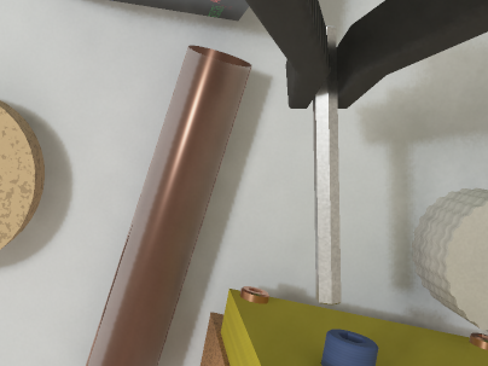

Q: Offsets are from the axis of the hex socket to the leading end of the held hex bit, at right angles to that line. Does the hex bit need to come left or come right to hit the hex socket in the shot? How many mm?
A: Right, 5.4 mm

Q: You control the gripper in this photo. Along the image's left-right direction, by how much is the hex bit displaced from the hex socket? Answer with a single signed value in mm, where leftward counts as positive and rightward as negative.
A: +5.4 mm

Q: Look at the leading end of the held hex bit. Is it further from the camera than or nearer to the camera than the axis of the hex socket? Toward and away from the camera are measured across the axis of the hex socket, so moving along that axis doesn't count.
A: Further

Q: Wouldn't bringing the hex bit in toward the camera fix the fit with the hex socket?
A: Yes

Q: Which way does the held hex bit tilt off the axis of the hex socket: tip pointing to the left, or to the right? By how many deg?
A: 11 degrees right

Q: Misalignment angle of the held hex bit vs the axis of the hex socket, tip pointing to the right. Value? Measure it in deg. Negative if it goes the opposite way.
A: 11

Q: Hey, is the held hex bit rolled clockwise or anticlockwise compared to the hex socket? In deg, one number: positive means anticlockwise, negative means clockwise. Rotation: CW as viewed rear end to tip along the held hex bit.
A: -1

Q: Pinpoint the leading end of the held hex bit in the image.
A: [328, 302]

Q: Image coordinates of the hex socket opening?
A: [352, 338]

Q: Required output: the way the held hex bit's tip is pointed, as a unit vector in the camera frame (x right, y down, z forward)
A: [0.00, 1.00, -0.07]

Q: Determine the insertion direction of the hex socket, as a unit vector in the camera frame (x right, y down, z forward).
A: [-0.20, 0.98, -0.06]

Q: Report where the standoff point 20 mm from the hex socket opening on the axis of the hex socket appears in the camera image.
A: [372, 229]

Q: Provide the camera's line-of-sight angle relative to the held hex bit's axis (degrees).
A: 75

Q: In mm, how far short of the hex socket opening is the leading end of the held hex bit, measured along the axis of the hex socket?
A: 4.2 mm

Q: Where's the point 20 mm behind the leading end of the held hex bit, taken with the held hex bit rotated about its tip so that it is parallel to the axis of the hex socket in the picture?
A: [347, 198]

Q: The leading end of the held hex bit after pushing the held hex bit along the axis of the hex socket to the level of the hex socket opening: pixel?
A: [324, 323]

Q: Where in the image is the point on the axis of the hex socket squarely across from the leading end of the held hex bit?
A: [356, 315]
